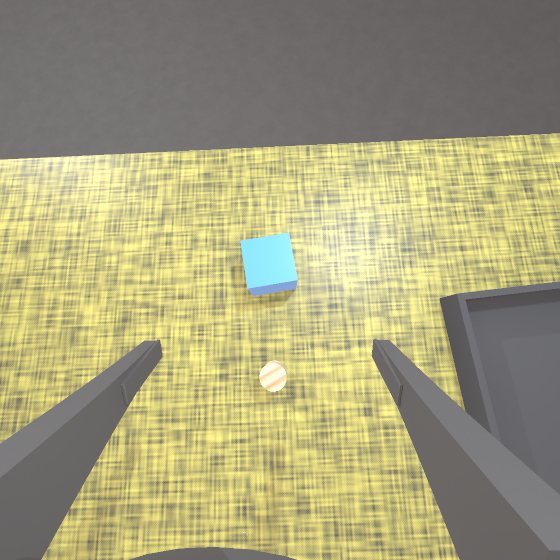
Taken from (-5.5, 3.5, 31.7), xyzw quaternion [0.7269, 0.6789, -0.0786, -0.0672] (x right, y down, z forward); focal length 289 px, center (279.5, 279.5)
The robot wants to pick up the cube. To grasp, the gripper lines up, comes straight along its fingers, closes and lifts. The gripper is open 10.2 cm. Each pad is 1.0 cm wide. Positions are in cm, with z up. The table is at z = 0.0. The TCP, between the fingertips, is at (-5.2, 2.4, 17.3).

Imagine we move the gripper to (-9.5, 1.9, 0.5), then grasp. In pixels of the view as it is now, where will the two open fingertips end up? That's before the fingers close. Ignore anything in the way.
(222, 303) and (317, 303)

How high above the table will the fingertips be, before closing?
0.5 cm

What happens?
The fingers miss it, and close on air.
